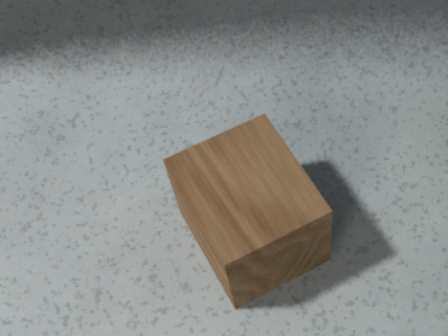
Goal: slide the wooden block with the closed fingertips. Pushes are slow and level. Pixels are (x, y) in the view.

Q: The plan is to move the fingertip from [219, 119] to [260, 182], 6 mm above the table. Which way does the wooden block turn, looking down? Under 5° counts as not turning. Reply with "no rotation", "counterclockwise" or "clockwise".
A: clockwise
